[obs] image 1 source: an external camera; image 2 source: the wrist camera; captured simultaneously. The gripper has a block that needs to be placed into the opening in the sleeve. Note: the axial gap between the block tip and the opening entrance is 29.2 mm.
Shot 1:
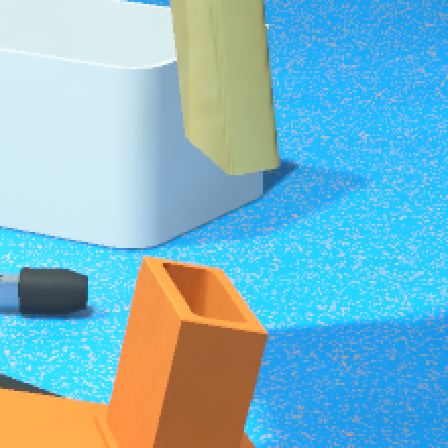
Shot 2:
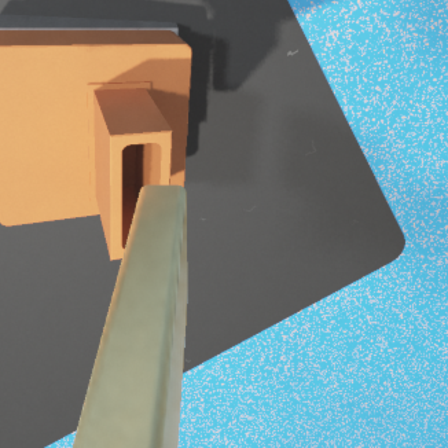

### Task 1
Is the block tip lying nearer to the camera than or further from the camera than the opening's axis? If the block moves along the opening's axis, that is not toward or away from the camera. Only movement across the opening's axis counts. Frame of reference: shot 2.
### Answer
nearer
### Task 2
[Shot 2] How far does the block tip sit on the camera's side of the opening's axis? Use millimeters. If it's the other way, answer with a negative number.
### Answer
3.4
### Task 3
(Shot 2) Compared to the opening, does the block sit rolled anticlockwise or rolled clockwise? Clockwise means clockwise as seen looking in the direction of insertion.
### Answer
anticlockwise
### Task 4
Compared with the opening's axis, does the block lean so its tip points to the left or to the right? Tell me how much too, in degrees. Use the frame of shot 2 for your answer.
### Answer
right, 18°
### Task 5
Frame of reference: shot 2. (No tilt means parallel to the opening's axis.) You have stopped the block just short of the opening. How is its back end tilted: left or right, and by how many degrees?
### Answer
Left, 18°
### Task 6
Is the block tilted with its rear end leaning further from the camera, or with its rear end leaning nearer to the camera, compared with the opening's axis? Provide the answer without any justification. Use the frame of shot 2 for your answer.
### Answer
nearer
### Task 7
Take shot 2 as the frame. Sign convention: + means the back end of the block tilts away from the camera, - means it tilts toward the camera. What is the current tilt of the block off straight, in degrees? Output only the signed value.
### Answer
-7
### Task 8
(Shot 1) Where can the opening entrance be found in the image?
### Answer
(203, 292)
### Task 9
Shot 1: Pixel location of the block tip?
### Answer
(231, 150)
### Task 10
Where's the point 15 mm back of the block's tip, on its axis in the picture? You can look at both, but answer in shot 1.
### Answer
(223, 78)
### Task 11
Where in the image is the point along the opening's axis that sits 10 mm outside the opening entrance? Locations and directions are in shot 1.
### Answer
(214, 245)
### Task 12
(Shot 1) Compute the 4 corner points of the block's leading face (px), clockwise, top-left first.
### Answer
(183, 135), (233, 126), (282, 167), (229, 176)
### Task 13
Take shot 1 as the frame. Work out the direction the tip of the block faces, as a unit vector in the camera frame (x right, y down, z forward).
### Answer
[0.09, 0.90, 0.44]
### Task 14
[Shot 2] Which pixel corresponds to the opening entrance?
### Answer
(140, 198)
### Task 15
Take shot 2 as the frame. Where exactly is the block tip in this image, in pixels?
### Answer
(165, 248)
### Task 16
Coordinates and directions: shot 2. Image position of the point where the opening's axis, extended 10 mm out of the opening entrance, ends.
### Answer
(148, 217)
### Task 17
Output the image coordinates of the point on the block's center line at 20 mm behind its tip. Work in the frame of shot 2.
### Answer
(156, 308)
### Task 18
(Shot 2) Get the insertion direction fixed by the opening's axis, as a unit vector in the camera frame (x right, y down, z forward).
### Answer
[-0.34, -0.38, 0.86]
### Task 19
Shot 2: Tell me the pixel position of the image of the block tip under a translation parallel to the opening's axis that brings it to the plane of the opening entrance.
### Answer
(140, 188)
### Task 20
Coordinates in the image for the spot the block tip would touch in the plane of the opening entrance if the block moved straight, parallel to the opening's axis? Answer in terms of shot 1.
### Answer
(199, 286)
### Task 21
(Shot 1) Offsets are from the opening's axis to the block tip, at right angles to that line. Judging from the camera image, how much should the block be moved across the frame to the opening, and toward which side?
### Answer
1.0 mm toward the right
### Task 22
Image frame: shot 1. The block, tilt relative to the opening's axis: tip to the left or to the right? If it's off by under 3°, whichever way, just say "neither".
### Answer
right
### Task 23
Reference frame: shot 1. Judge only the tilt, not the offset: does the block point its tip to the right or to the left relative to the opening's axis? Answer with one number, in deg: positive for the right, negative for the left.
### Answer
19
